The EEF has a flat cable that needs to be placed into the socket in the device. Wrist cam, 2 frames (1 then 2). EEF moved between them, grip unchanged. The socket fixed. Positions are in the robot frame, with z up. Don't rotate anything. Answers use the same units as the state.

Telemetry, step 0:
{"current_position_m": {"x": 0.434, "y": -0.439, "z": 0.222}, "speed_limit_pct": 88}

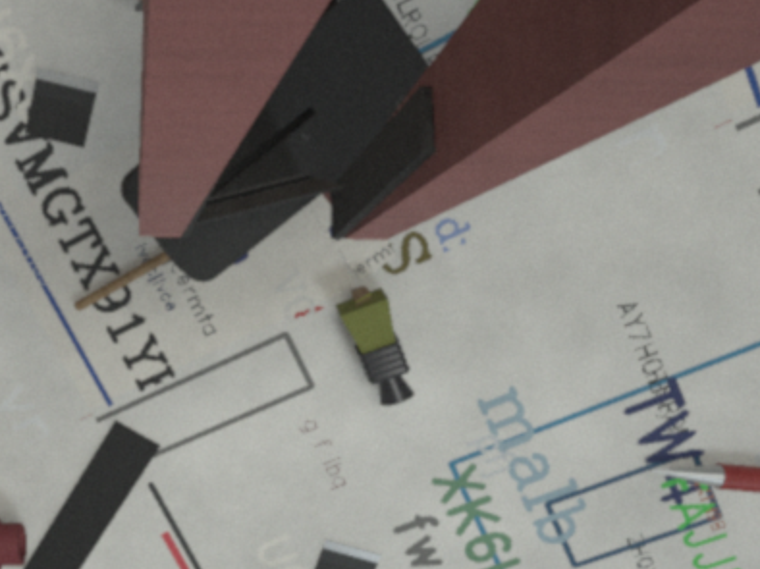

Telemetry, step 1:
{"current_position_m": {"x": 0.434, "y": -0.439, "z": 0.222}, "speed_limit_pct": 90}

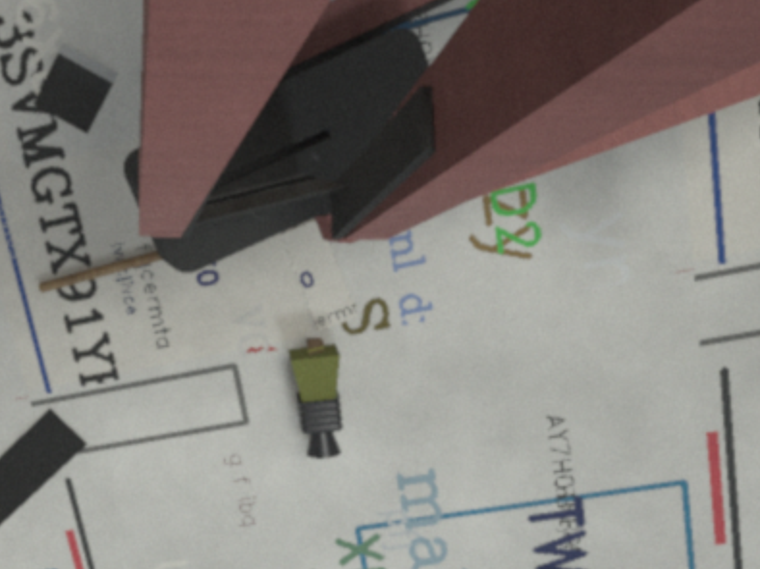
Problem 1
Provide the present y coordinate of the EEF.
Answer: -0.439

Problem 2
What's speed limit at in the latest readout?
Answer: 90%

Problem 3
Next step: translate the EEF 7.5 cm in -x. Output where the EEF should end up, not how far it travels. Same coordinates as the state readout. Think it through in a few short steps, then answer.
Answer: Now at {"x": 0.434, "y": -0.439, "z": 0.222}
Move by {"x": -0.075, "y": 0.000, "z": 0.000}
x: 0.434 - 0.075 = 0.359
y: -0.439 + 0.000 = -0.439
z: 0.222 + 0.000 = 0.222
Answer: {"x": 0.359, "y": -0.439, "z": 0.222}
